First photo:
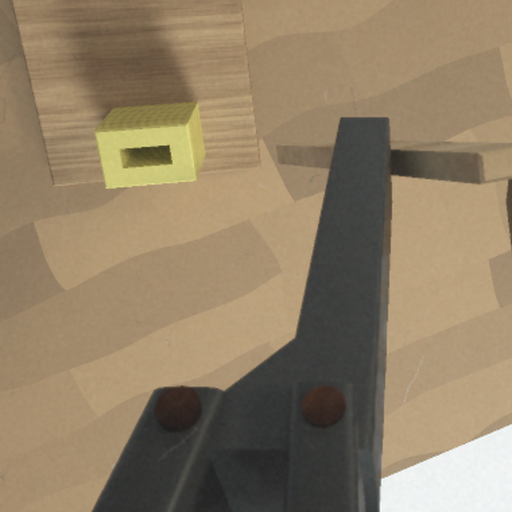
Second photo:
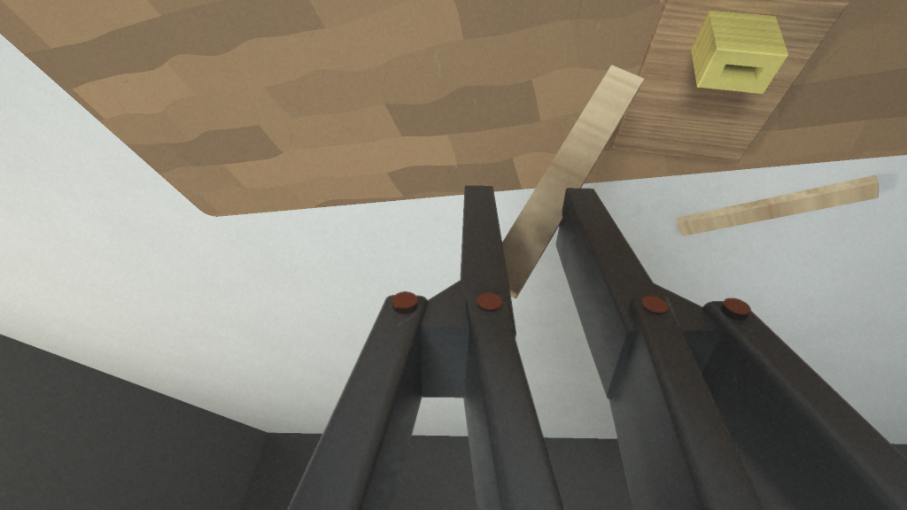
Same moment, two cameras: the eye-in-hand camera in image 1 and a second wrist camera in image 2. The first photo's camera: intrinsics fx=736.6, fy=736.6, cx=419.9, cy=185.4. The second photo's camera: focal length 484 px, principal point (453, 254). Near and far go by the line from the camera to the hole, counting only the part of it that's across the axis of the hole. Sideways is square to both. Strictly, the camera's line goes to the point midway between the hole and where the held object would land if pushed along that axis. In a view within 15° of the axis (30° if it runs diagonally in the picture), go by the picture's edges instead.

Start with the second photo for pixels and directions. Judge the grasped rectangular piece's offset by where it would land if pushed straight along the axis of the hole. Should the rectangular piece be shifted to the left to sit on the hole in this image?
No

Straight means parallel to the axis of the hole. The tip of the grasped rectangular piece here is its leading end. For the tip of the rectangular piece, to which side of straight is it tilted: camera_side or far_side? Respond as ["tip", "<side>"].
["tip", "camera_side"]

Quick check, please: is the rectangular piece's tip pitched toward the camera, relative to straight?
Yes

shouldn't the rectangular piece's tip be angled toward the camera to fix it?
no

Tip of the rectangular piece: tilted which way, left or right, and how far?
26° to the right

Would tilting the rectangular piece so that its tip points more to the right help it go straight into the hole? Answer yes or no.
no
